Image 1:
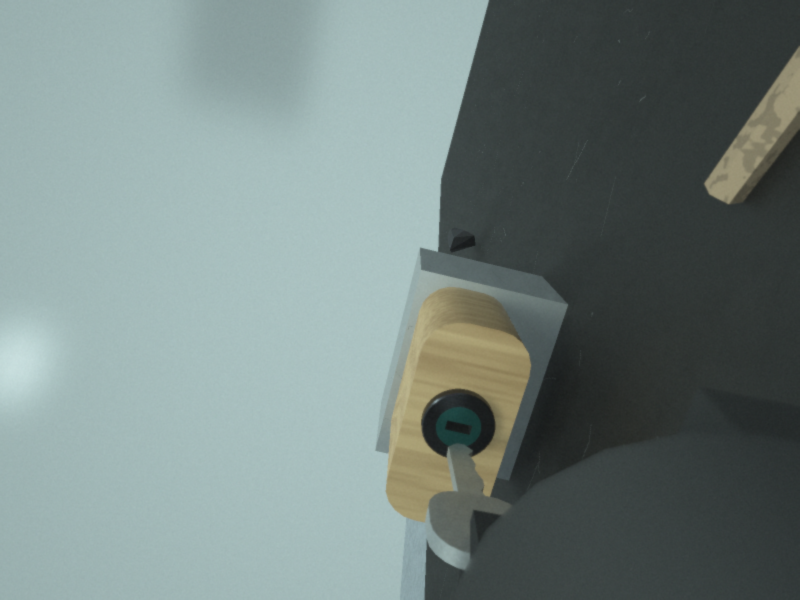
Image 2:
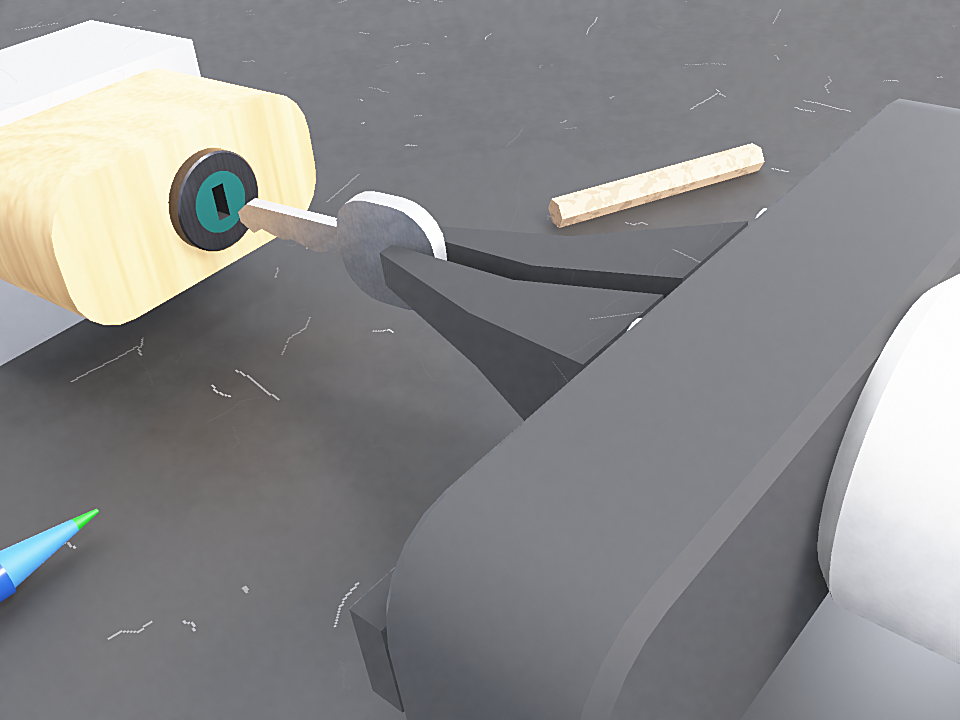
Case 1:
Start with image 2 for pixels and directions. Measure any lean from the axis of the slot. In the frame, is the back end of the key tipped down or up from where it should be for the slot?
up
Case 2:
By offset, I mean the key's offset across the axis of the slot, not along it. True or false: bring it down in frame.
False
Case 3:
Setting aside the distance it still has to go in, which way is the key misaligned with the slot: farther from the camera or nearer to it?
Nearer
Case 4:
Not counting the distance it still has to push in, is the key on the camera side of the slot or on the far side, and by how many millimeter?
On the camera side, 1.3 mm.
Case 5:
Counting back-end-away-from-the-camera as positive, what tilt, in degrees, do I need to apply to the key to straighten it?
-5 degrees
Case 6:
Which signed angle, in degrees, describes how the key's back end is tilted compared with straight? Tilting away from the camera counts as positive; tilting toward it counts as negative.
+5°
